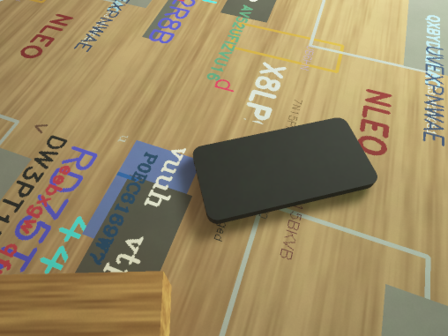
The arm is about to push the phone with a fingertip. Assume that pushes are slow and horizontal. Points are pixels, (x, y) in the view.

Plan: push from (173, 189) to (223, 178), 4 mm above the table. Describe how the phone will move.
It slides along with almost no turn.
